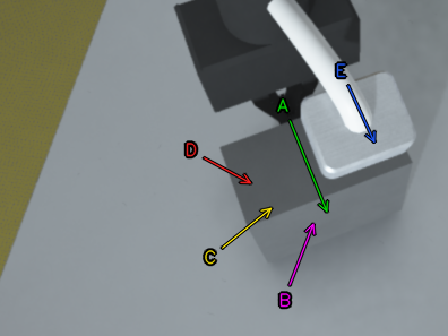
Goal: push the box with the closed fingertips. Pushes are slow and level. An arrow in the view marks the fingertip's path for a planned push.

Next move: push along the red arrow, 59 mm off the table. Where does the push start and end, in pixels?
From (204, 157) to (250, 182)

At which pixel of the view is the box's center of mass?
(319, 181)

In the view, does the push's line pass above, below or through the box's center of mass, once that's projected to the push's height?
Below it

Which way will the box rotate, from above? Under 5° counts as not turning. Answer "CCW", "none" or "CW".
CCW
